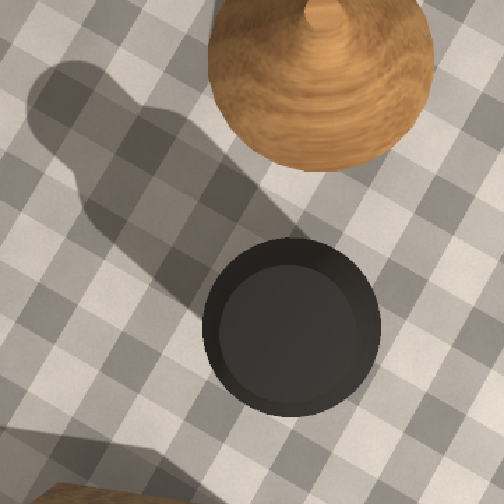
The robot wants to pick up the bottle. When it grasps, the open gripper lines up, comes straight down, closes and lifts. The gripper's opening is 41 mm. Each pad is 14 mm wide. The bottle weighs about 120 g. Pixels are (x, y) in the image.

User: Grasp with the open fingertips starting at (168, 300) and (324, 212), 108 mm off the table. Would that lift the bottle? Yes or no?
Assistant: No
